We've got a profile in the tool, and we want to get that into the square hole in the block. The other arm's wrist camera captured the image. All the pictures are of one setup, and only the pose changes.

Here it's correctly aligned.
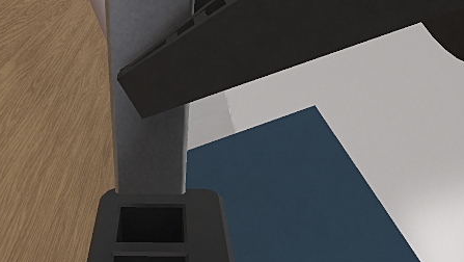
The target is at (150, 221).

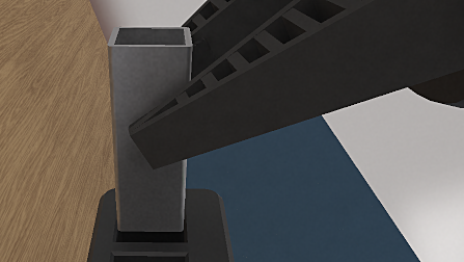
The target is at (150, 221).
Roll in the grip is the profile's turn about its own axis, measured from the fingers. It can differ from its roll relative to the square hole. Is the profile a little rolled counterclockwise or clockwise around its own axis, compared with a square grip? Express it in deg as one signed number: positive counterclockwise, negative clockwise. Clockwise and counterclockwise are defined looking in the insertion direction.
-8.7
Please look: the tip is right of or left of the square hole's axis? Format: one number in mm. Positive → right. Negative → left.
0
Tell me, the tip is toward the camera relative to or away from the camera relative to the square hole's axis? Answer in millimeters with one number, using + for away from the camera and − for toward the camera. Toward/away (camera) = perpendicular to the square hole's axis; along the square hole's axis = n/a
0
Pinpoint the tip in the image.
(151, 214)
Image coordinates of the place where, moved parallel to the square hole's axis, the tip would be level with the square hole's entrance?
(151, 222)

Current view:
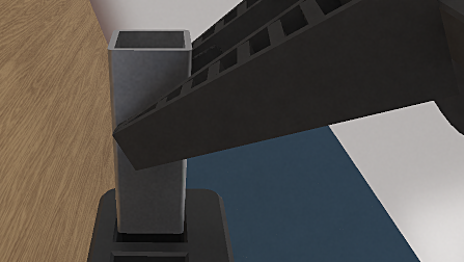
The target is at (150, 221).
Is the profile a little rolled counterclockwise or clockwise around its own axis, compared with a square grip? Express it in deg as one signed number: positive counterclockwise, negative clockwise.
6.6
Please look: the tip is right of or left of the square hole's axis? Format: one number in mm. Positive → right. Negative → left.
0
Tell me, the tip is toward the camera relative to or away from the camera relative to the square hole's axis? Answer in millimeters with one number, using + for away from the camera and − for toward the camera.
0
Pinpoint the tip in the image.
(151, 215)
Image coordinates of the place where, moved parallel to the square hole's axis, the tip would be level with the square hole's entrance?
(151, 221)

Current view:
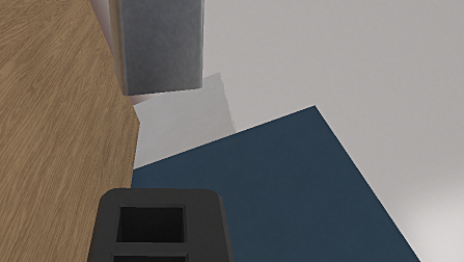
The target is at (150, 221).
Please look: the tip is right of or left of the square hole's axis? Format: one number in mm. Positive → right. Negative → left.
2
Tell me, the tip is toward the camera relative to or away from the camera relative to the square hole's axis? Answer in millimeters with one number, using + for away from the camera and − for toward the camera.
-1
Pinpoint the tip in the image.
(156, 79)
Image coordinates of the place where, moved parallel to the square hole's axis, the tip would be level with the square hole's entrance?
(155, 223)

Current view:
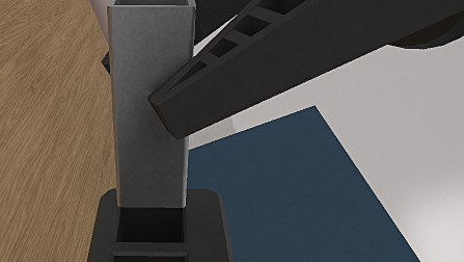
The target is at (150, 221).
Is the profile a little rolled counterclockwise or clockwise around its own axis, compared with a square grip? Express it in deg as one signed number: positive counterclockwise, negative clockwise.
-25.9
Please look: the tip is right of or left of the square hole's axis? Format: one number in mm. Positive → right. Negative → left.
0
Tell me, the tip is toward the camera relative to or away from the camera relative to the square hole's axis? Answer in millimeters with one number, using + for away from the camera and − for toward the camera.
0
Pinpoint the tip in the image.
(152, 190)
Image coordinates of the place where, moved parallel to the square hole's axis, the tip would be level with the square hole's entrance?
(152, 221)

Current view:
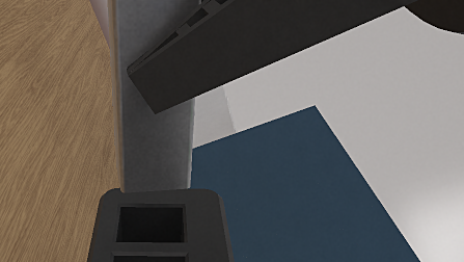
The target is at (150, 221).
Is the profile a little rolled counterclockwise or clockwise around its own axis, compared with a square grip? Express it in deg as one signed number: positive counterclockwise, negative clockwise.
0.0
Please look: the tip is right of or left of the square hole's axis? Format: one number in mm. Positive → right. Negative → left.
0
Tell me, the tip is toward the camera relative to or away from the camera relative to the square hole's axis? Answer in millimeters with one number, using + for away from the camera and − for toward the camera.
0
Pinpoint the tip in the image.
(151, 174)
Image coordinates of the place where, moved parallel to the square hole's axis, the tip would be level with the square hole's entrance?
(151, 222)

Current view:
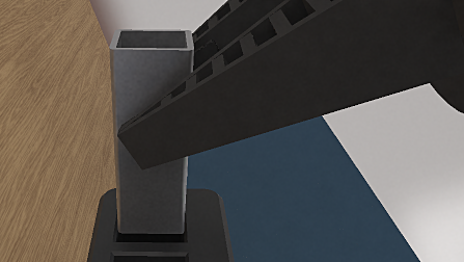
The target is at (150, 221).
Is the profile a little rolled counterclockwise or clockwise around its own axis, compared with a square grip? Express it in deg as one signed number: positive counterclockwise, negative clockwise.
2.7
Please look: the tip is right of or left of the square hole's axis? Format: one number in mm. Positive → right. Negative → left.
0
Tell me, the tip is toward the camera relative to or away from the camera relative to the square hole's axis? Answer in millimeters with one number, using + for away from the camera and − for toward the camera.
0
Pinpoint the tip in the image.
(151, 215)
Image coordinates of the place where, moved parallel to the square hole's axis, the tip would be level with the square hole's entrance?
(151, 222)

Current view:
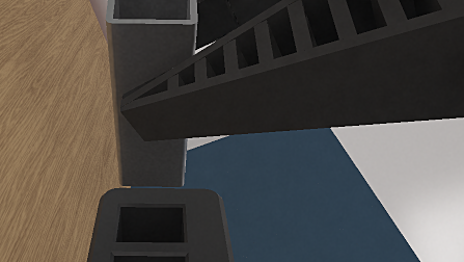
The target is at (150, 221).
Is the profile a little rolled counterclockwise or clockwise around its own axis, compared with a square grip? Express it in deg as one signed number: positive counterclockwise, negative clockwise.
0.0
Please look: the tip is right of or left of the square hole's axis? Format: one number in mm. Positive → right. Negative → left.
0
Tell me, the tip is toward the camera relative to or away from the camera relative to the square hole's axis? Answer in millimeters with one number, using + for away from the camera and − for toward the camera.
11
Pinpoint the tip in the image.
(152, 162)
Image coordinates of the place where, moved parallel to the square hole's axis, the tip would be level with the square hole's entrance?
(152, 204)
